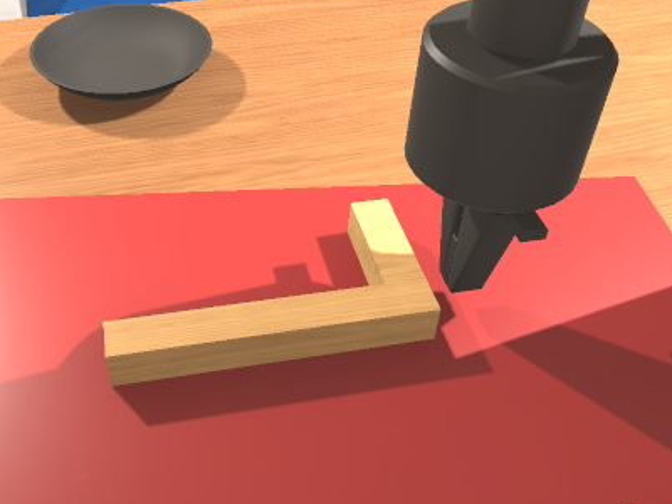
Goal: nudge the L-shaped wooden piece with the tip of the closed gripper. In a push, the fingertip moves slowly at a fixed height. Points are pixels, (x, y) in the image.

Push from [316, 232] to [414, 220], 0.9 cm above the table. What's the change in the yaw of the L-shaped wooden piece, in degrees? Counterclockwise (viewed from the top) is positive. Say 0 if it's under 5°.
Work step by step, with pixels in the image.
In the image, it goes mostly right.
The center of mass is at [307, 307].
The push's line passes above the center of mass.
Pushing right, above the center of mass, turns it clockwise.
Answer: -19
